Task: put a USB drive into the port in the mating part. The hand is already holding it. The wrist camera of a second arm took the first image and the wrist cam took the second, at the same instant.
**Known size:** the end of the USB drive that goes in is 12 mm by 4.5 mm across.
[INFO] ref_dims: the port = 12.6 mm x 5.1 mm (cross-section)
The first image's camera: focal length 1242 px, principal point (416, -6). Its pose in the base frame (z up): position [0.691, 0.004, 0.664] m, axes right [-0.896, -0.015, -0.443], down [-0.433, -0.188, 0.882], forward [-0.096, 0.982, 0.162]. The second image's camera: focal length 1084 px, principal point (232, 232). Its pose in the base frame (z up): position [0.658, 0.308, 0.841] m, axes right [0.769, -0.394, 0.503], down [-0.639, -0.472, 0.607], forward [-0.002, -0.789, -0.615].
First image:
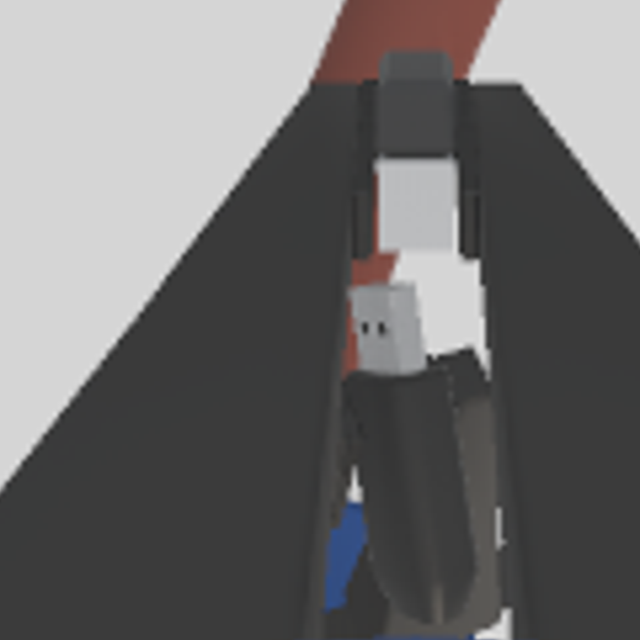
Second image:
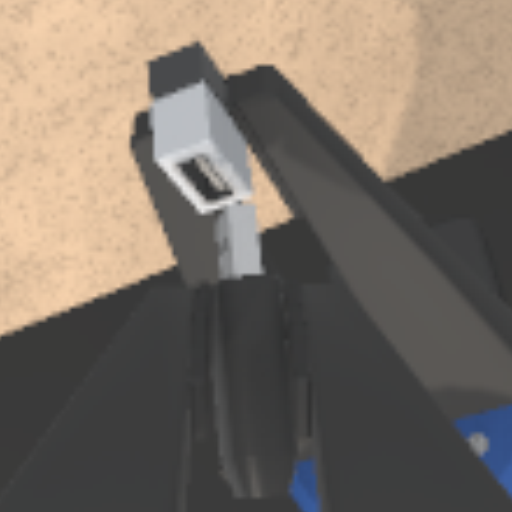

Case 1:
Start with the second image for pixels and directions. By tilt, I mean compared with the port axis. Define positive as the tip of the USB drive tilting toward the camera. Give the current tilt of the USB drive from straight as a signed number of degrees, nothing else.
22
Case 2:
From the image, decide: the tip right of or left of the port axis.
right
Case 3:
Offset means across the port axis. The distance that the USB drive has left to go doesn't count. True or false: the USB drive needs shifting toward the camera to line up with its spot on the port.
False
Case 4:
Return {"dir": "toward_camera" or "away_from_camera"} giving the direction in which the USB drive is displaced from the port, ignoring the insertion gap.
{"dir": "toward_camera"}
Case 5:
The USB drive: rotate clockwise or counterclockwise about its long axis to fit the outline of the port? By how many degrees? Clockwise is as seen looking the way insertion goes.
counterclockwise, 32 degrees
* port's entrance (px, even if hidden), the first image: (416, 226)
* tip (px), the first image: (381, 285)
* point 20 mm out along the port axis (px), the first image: (416, 356)
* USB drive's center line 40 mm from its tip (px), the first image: (424, 574)
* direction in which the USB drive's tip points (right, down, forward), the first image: [-0.15, -0.98, 0.14]
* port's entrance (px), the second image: (206, 180)
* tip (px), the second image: (234, 212)
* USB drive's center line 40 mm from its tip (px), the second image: (259, 465)
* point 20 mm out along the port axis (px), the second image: (217, 279)
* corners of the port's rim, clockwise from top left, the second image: (175, 165), (203, 154), (235, 194), (208, 203)
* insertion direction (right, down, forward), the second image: [-0.10, -0.82, 0.57]
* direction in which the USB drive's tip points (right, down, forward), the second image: [-0.09, -0.97, 0.22]
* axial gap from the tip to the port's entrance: 9.7 mm
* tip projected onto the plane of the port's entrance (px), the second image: (228, 165)
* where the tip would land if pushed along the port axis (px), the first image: (380, 222)
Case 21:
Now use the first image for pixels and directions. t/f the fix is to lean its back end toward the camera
false
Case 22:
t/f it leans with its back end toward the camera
true
